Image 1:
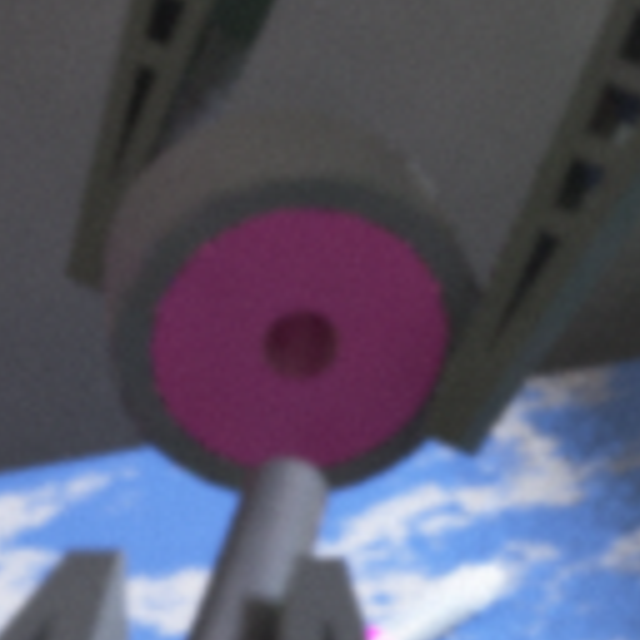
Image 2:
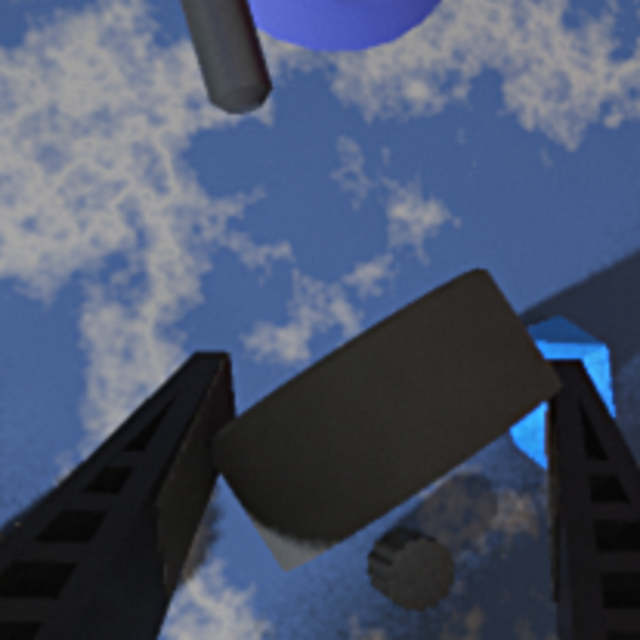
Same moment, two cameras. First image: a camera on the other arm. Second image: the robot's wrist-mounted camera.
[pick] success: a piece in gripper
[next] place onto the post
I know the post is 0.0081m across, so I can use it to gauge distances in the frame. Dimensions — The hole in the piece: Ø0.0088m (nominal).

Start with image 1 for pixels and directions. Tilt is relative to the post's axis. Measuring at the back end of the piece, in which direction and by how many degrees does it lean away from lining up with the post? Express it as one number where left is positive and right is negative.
+17°
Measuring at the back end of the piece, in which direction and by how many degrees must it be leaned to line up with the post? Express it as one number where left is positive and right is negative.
-17°
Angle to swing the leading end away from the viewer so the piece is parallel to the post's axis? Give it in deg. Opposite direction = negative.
-1
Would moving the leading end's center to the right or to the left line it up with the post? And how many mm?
Right, 3.6 mm
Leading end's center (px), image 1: x=301, y=346
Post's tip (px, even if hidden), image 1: x=288, y=488
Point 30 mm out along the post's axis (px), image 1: x=329, y=366
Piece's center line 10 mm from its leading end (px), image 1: x=288, y=305
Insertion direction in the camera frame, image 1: [-0.08, 0.45, -0.89]
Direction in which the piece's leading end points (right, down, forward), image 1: [0.20, 0.54, -0.82]
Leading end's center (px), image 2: x=347, y=355
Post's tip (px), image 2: x=245, y=109
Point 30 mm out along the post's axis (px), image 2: x=312, y=339
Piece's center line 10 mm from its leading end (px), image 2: x=390, y=421
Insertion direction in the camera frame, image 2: [-0.28, -0.96, -0.01]
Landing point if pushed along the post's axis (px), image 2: x=273, y=101
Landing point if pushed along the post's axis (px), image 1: x=251, y=477
